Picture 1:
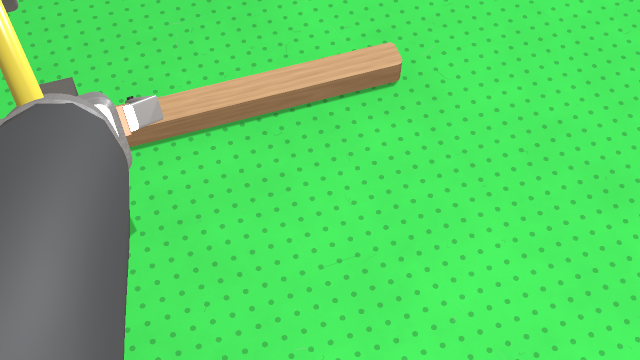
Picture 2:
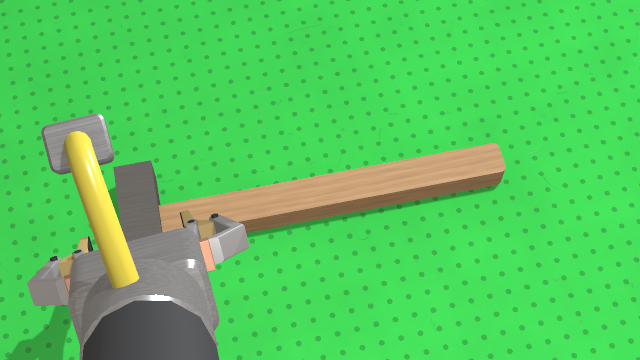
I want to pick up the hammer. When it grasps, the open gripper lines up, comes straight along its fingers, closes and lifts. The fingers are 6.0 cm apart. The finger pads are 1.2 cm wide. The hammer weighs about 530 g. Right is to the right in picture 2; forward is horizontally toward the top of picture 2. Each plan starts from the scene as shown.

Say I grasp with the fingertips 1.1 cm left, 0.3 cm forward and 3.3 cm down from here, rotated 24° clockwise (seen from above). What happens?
It's held firmly, and lifts cleanly.

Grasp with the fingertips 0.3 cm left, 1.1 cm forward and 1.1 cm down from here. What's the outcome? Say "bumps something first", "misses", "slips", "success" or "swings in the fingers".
misses

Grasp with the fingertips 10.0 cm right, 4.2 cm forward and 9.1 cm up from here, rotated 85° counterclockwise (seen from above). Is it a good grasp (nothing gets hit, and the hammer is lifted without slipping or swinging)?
No

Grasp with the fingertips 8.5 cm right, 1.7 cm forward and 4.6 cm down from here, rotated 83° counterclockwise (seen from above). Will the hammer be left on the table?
Yes
